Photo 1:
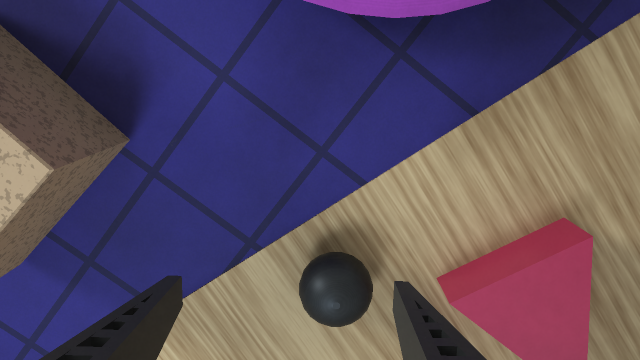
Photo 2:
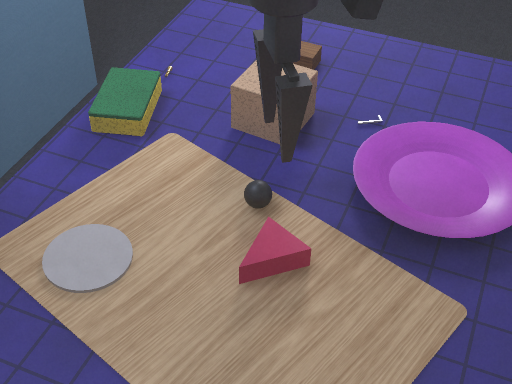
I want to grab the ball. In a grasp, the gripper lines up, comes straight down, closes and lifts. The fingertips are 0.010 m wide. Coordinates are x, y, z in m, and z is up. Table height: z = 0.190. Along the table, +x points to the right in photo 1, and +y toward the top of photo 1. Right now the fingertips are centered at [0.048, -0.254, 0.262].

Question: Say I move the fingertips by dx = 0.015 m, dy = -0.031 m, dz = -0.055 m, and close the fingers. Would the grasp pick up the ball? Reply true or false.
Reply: true

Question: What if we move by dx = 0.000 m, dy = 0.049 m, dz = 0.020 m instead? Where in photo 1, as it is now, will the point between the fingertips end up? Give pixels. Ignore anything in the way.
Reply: [278, 139]

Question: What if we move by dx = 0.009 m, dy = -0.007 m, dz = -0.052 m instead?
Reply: [319, 254]
